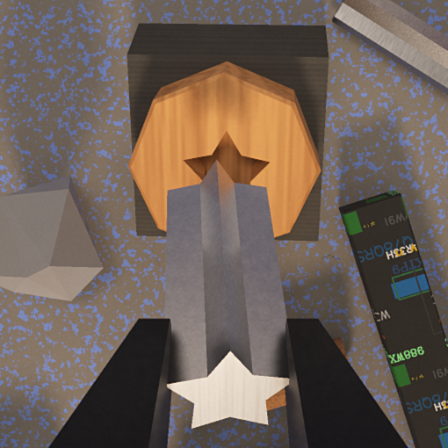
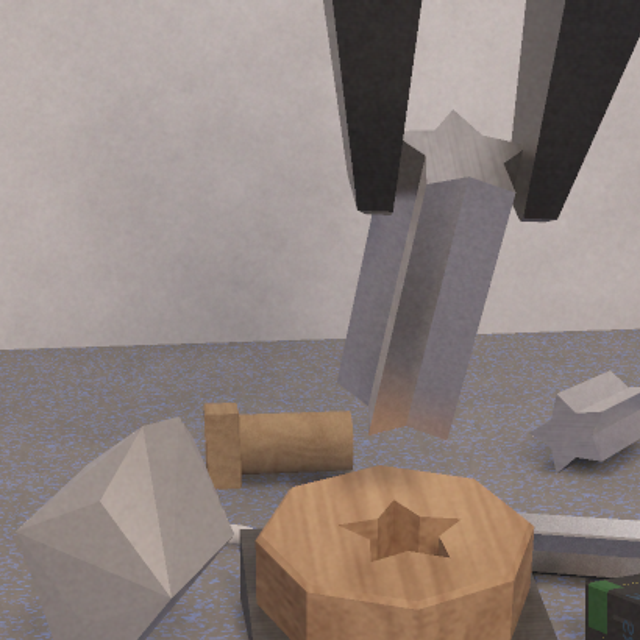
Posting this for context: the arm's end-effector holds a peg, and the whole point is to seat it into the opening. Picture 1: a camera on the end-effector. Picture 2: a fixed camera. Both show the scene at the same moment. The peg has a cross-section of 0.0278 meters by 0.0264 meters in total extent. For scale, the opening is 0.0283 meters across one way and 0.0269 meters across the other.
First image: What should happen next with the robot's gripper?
Swing the peg's tail end 10° left and 15° to the near side, pivoting on its tip. Shift the peg 1.2 mm right and 3.4 mm to the far side. Then slide it straight in.
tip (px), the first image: [217, 201]
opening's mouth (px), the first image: [226, 174]
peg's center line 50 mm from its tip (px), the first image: [226, 339]
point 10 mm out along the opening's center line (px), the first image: [224, 185]
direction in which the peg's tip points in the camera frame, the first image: [-0.05, -0.64, 0.77]
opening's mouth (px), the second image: [403, 532]
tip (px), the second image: [401, 400]
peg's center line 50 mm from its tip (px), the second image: [447, 214]
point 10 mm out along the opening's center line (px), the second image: [404, 493]
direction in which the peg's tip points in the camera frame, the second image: [-0.22, 0.71, 0.67]
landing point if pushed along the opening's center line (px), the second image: [398, 524]
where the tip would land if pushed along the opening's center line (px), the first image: [224, 164]
